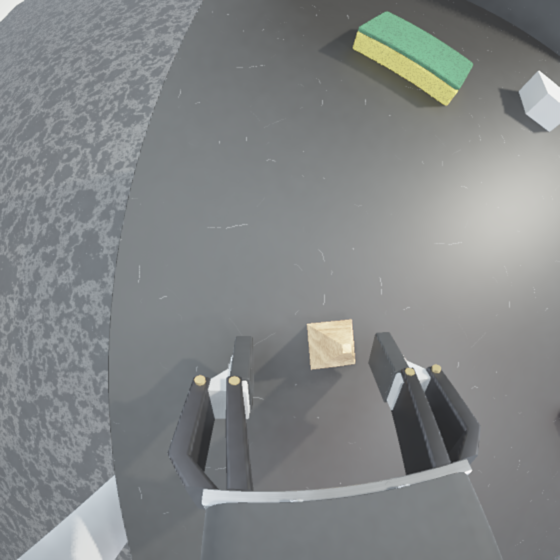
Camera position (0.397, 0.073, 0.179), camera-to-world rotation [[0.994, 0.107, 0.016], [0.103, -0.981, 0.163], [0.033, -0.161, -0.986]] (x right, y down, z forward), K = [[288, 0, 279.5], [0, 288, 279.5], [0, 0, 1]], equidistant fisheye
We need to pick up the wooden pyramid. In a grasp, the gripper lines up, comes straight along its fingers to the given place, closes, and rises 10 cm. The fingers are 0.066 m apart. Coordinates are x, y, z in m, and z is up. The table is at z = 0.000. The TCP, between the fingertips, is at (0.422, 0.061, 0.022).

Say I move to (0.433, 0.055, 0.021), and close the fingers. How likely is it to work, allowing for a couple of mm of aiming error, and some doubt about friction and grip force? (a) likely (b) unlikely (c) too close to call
c
